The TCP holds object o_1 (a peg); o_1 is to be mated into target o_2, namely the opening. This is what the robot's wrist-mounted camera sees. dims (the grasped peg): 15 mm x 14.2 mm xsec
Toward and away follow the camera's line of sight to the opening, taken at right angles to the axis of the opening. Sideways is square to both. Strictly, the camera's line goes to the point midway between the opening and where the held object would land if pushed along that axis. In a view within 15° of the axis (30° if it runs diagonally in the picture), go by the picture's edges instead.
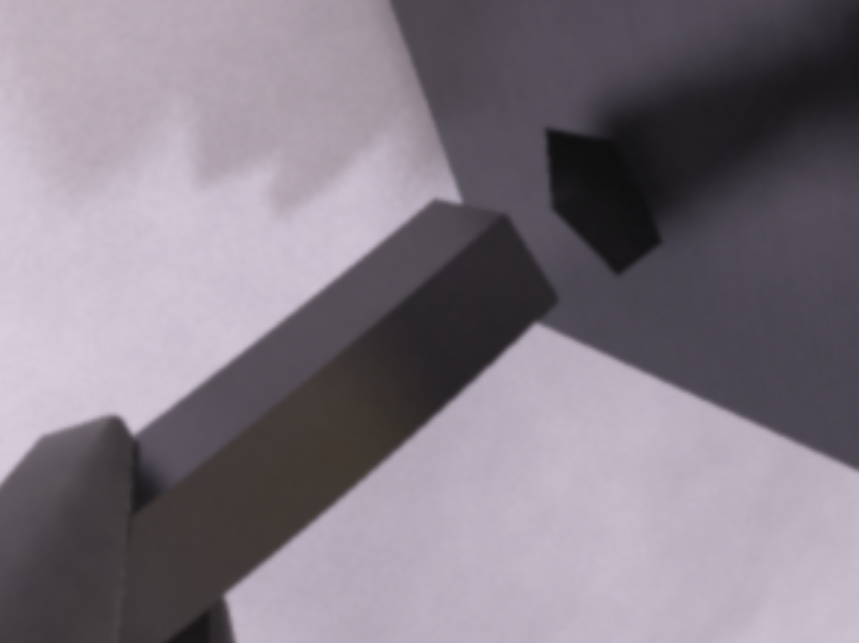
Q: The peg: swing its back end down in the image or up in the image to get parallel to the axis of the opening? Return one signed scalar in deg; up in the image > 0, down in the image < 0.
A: +8.1

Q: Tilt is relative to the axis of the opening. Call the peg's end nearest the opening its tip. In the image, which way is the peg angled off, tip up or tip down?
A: Tip up

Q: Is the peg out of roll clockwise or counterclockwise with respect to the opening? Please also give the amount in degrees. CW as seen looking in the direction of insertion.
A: clockwise, 1.6°

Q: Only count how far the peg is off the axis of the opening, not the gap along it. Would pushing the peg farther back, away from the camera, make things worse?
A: Yes

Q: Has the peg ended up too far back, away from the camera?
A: Yes

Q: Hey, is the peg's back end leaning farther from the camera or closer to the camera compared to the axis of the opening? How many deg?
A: closer, 3.0°

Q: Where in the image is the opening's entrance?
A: (597, 199)

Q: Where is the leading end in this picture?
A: (496, 258)

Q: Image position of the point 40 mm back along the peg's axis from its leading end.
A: (142, 551)

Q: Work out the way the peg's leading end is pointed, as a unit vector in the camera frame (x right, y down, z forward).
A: [0.77, -0.55, 0.33]

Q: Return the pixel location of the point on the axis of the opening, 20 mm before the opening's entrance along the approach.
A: (416, 316)

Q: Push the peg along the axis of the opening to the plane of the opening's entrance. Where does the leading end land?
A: (562, 215)

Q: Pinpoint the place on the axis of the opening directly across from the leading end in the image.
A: (528, 245)
